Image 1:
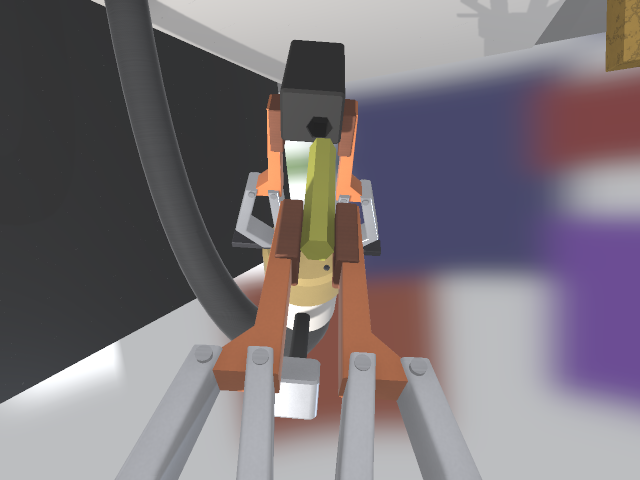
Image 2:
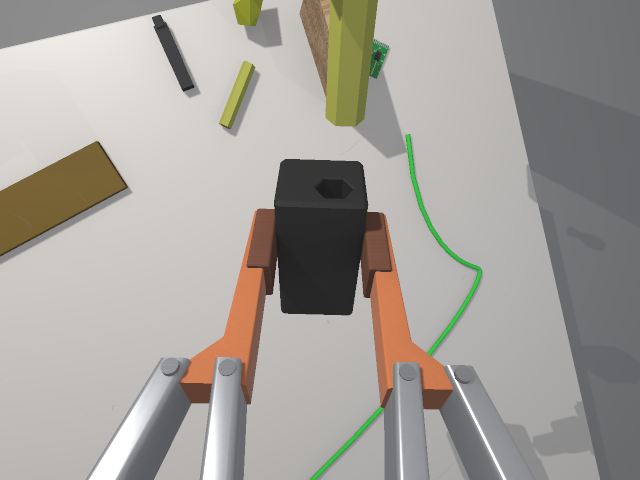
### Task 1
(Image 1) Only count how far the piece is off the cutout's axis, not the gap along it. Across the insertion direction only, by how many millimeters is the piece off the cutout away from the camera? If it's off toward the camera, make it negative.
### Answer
-4.2 mm

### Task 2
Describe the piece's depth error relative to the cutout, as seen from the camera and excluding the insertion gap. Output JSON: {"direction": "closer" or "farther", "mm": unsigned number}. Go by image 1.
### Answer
{"direction": "closer", "mm": 4.2}

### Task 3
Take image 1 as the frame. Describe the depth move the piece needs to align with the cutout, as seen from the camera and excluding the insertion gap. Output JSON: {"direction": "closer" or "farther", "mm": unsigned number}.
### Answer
{"direction": "farther", "mm": 4.2}

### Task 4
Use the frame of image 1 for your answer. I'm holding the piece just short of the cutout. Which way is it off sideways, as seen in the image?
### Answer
Right.
